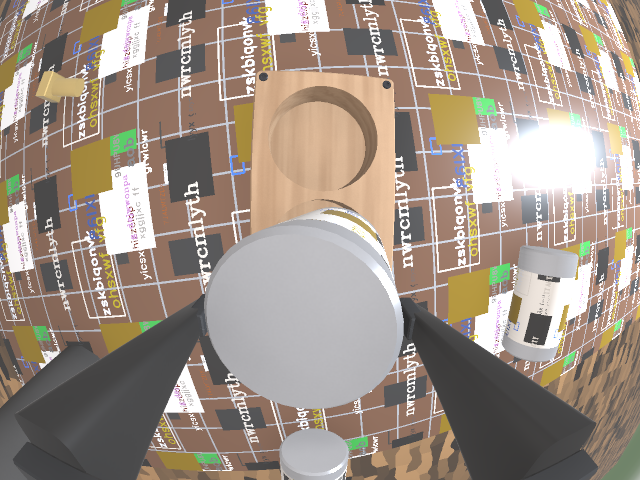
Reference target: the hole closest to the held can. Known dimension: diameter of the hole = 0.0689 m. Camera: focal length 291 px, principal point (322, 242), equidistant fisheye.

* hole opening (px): (322, 254)

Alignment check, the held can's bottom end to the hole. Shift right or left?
left
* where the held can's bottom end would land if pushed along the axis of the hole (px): (331, 254)
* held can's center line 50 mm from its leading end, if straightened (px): (352, 277)
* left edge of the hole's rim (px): (266, 255)
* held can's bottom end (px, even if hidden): (333, 257)

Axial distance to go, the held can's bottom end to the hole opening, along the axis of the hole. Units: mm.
Can't tell exactly from nearly end-on: probably 0 to 17 mm. A look from the side would settle it.
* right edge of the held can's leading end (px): (380, 258)
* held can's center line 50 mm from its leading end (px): (321, 282)

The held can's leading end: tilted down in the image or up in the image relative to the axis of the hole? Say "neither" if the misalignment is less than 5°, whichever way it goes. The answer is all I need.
neither

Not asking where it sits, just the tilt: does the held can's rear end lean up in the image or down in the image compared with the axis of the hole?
down
